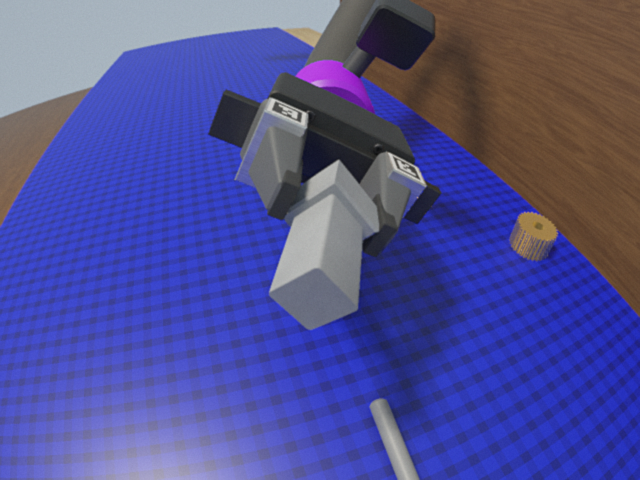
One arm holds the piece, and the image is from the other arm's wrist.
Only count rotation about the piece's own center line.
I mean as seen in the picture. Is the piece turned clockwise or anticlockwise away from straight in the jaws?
Clockwise
